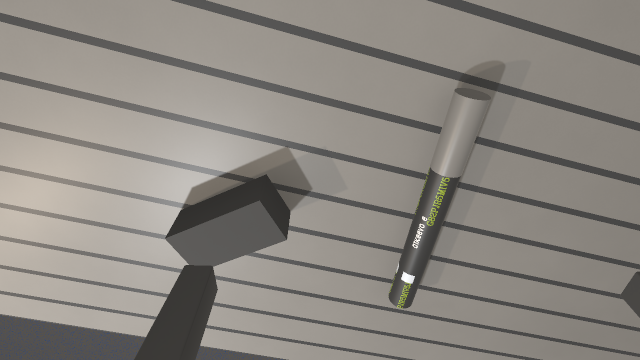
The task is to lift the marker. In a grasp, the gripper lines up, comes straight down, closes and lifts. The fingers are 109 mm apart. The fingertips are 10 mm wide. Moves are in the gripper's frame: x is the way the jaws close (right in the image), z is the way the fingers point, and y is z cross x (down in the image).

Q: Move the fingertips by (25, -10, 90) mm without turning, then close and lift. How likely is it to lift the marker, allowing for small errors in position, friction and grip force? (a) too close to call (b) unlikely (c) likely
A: a
